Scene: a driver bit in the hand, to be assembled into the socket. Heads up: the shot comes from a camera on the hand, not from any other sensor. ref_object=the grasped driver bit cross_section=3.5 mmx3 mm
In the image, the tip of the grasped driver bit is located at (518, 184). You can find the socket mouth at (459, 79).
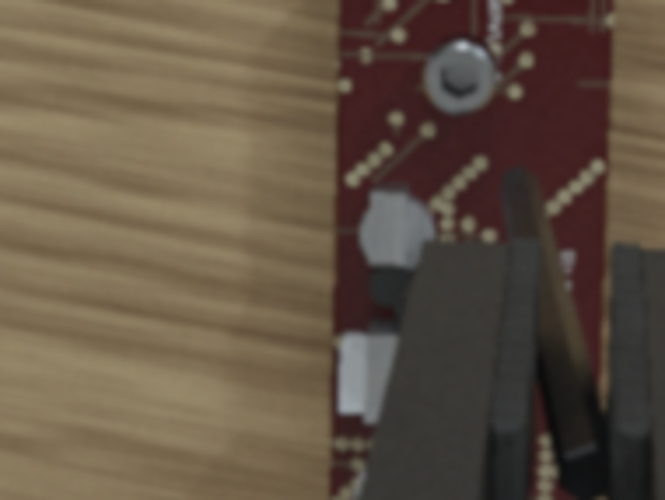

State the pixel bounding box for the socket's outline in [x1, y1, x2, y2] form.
[441, 60, 478, 99]

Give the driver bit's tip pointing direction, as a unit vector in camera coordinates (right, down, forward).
[-0.08, -0.06, 1.00]

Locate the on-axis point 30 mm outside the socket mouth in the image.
(438, 158)

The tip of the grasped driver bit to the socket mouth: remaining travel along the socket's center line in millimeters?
Unclear when looking along the axis: about 9 to 32 mm. A look from the side would settle it.

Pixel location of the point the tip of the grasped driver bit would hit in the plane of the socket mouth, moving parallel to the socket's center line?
(528, 105)

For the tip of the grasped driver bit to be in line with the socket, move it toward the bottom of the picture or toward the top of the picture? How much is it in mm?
up, 2.6 mm

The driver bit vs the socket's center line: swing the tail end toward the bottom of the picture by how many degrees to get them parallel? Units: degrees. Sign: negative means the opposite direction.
4

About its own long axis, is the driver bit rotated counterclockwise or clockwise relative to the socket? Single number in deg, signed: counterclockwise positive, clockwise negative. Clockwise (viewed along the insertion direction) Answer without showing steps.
-8

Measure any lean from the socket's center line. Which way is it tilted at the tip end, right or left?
left

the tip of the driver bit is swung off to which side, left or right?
left
